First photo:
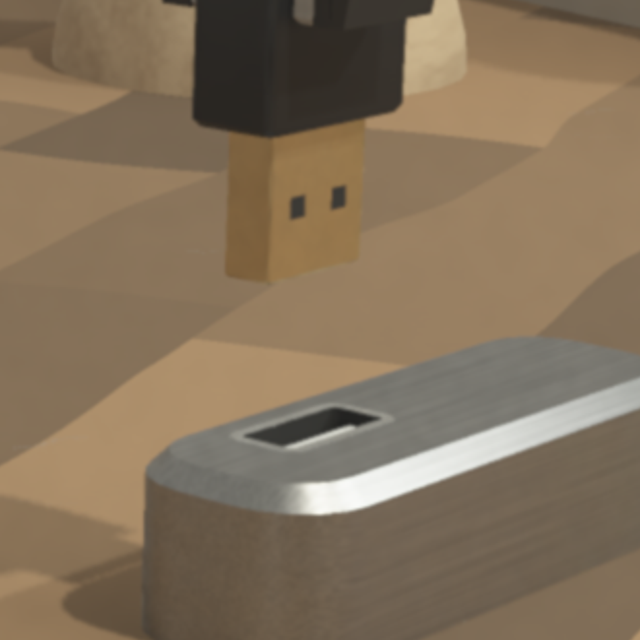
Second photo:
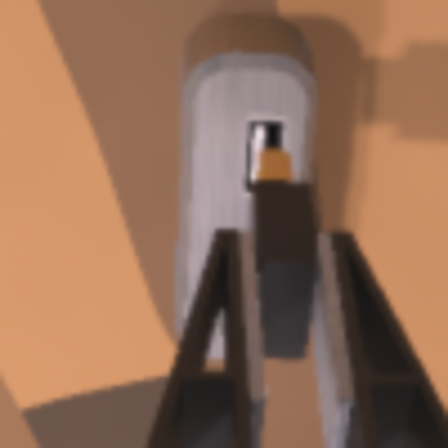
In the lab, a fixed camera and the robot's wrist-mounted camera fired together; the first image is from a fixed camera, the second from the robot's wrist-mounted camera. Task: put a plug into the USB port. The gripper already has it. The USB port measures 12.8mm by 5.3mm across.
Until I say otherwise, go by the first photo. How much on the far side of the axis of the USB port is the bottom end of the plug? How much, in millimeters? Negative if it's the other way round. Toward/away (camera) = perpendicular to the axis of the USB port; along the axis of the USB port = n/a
-2.8

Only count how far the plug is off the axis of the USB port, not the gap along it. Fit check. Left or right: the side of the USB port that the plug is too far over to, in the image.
Left

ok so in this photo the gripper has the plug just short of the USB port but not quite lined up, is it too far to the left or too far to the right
too far to the left

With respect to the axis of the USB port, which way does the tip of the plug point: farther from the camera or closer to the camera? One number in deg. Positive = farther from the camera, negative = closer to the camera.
0

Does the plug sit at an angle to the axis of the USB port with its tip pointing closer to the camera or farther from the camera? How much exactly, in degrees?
0 degrees
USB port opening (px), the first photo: [312, 427]
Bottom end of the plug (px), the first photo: [292, 268]
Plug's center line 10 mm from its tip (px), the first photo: [297, 143]
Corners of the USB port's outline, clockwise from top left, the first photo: [238, 436], [334, 406], [385, 418], [290, 449]
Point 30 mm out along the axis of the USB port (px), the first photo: [328, 58]
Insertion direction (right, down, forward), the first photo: [-0.02, 0.95, 0.31]
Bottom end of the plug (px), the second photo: [271, 186]
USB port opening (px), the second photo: [263, 157]
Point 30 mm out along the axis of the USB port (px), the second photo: [276, 273]
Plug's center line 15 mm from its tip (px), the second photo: [277, 246]
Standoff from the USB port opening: 13.7 mm
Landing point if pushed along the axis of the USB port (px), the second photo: [265, 137]
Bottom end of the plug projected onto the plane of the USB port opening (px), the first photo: [285, 436]

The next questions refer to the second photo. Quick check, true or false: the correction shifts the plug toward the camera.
False

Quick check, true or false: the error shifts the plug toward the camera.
True
